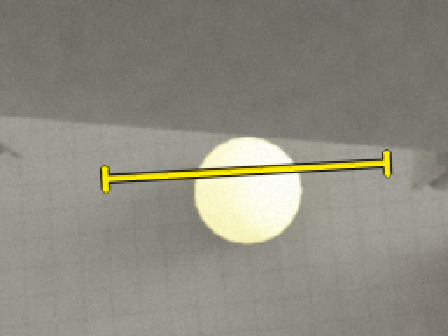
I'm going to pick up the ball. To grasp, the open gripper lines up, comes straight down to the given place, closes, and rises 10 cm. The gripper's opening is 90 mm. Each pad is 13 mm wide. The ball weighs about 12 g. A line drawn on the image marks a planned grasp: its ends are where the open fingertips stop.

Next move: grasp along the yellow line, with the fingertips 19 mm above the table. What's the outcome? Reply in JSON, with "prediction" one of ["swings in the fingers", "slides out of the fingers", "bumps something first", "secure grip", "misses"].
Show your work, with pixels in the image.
Open fingertips: [105, 178] and [387, 163]
Way in: clear.
The fingers overlap it by 14 mm from their tips.
Width at the pads: 32 mm
Once gripped, the pads press on it about 10° from head-on.
Weight: about 12 g
Center of mass: [247, 190], 6 mm horizontally from the middle of where it's gripped
The pads can hold that.
Answer: {"prediction": "secure grip"}
